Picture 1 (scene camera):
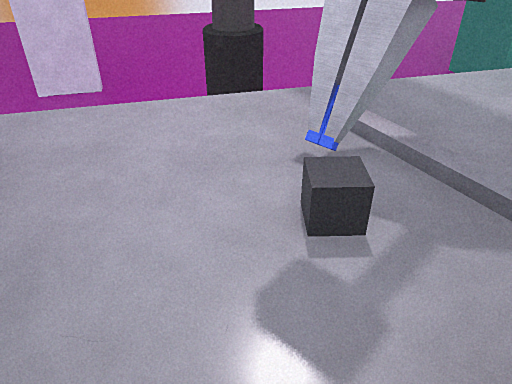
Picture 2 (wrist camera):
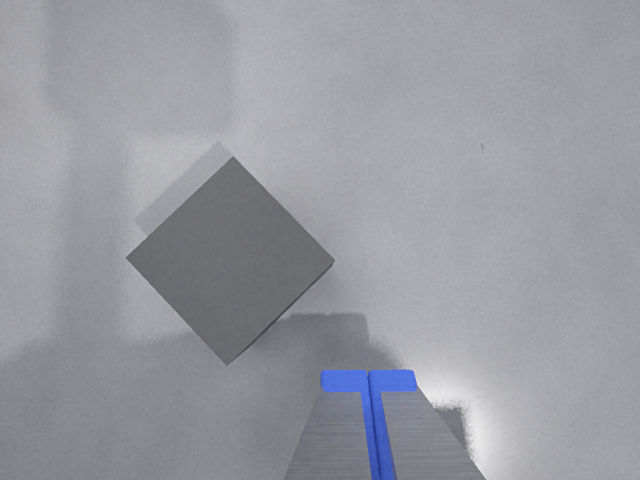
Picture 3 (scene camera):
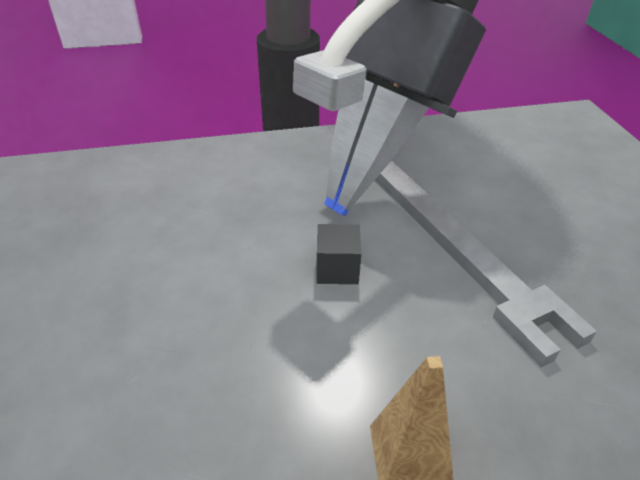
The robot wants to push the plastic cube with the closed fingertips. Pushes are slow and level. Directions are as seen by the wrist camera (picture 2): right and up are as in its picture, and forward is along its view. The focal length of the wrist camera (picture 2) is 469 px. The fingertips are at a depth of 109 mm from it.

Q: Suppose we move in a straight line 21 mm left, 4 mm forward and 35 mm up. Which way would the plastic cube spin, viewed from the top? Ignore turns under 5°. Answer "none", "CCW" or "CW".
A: CCW

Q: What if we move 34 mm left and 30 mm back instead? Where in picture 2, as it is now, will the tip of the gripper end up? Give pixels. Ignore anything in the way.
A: [185, 435]

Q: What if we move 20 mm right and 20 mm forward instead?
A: [432, 359]
